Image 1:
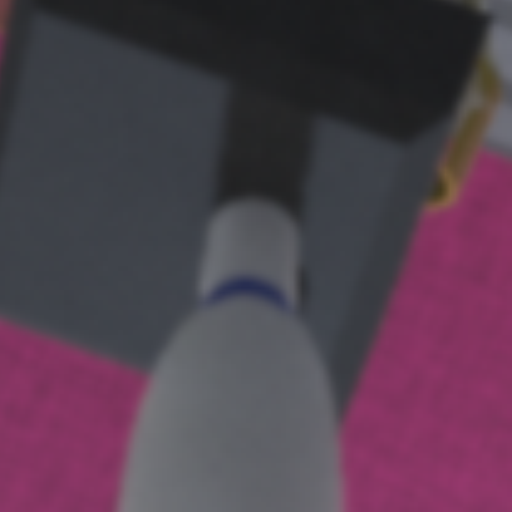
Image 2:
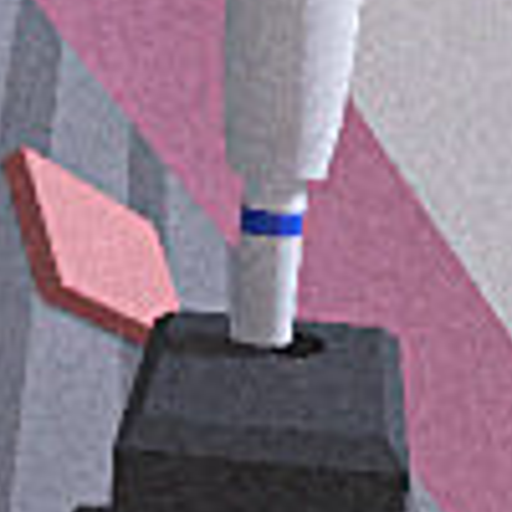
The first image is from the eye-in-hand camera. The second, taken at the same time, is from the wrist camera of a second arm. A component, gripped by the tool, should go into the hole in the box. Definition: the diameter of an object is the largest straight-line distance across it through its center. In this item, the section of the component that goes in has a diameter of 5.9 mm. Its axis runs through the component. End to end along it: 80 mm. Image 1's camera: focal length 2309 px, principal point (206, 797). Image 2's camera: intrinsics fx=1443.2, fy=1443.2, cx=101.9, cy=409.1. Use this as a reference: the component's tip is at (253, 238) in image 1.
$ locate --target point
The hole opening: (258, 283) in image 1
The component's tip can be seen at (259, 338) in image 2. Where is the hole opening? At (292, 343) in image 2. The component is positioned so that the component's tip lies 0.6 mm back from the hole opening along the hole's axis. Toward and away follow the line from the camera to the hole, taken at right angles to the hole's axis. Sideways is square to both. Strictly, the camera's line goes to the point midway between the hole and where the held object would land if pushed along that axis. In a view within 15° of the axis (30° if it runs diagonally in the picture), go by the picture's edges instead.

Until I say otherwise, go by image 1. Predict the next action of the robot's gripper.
Swing the component's back end 11° left, pivoting on its tip. Shift the component 1.6 mm right and 3.0 mm away from the camera. Then slide it straight in.
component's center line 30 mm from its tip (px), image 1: (232, 494)
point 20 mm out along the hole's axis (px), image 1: (186, 423)
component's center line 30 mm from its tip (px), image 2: (290, 22)
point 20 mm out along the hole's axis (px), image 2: (311, 144)
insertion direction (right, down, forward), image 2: [-0.03, 0.90, 0.44]
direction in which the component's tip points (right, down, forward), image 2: [-0.07, 0.96, 0.27]
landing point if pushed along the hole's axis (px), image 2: (259, 344)
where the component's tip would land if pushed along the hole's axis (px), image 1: (255, 235)

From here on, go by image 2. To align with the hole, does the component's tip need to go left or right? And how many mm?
right, 3.2 mm

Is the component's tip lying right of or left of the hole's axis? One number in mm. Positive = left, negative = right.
3.2
